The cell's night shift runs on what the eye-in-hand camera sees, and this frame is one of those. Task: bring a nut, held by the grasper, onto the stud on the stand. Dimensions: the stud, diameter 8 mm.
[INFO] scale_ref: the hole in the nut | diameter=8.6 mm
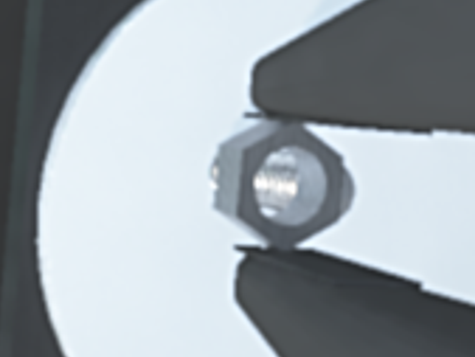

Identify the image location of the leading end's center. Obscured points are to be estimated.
(264, 178)
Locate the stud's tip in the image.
(328, 191)
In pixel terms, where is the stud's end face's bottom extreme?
(322, 222)
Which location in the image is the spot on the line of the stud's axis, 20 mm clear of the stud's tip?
(420, 211)
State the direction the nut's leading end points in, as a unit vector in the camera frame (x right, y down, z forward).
[-0.34, 0.00, 0.94]
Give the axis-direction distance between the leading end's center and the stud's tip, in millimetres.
1
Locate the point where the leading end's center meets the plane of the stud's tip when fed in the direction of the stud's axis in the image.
(259, 177)
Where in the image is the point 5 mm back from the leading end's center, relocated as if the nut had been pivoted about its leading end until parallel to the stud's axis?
(284, 183)
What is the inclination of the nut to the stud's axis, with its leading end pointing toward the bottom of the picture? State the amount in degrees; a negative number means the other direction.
-2
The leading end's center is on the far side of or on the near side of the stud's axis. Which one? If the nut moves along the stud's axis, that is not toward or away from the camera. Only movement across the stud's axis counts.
Near side
